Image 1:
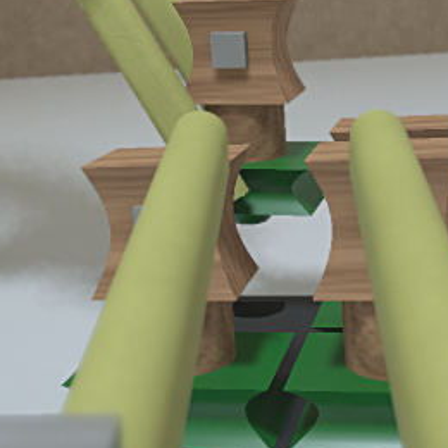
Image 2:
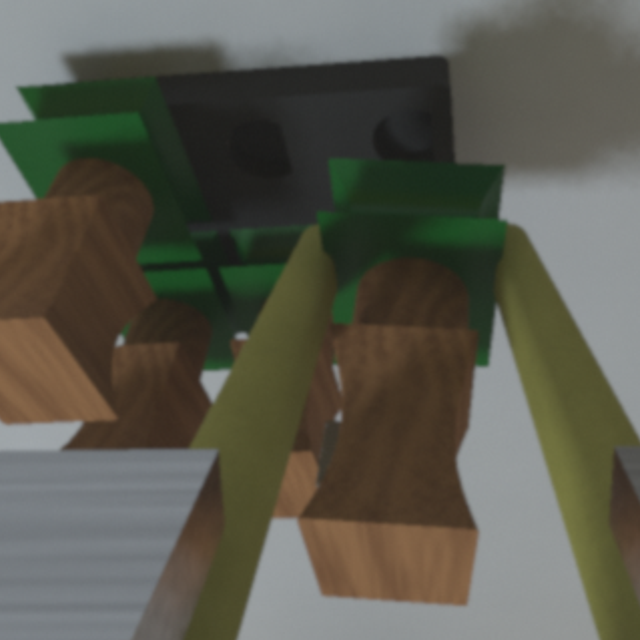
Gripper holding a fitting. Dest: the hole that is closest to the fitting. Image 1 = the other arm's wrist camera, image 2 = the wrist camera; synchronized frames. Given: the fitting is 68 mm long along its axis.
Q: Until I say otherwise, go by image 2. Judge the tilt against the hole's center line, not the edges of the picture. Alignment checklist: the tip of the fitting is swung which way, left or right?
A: right
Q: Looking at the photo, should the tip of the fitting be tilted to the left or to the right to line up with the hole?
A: To the left.
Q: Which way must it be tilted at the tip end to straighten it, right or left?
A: left
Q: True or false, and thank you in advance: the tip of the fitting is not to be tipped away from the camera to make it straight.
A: False
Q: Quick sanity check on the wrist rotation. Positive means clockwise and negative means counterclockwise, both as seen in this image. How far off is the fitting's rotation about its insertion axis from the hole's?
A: 4.3°
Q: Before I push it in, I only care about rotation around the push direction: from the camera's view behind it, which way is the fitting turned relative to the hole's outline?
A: Clockwise
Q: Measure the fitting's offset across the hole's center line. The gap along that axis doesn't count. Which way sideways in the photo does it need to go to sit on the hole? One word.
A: left
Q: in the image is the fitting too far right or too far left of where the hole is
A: too far right
